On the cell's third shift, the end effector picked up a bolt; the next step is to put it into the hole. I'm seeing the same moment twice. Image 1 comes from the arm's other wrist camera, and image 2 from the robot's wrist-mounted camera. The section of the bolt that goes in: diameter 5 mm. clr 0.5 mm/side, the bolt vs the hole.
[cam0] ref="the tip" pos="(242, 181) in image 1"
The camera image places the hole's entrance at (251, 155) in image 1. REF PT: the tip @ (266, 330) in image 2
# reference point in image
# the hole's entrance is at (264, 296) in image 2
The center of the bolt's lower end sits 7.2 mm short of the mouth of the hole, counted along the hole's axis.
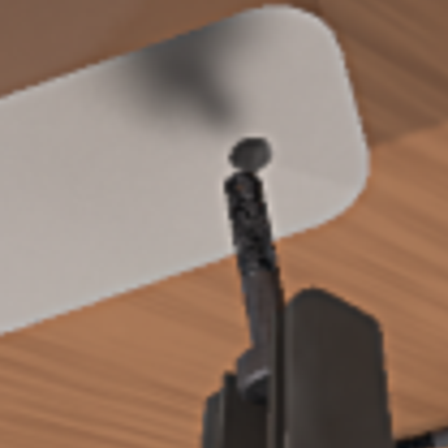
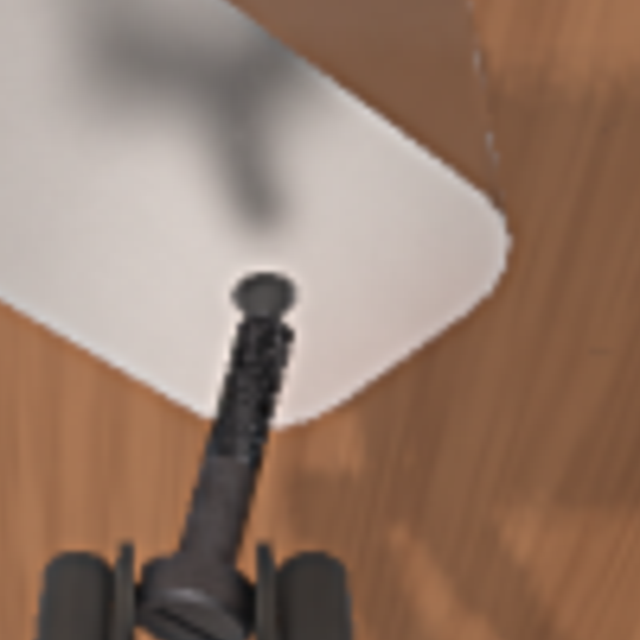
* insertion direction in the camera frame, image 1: [-0.21, -0.70, 0.69]
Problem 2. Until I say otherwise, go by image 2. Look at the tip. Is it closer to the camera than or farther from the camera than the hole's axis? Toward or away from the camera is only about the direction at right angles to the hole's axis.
closer
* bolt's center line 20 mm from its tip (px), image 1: (267, 316)
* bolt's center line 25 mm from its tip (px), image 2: (202, 575)
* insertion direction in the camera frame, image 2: [0.01, -0.78, 0.62]
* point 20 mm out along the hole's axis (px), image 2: (268, 465)
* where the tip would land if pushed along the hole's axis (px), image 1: (232, 147)
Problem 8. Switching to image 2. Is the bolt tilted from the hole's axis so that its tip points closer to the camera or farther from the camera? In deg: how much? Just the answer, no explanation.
closer, 5°
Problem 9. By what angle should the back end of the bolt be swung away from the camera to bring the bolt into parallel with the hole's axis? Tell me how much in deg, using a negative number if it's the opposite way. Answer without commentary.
-5
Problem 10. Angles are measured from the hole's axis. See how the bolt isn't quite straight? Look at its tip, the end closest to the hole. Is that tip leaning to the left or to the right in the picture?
Right
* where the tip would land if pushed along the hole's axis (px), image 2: (265, 272)
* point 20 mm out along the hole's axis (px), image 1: (281, 255)
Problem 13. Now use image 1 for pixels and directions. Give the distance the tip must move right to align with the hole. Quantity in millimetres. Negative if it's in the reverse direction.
2.1
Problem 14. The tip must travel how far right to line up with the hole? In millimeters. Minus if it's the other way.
2.1
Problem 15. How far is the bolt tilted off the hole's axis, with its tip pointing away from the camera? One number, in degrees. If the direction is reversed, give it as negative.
-13
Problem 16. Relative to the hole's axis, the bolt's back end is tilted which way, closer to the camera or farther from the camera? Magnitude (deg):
farther, 13°
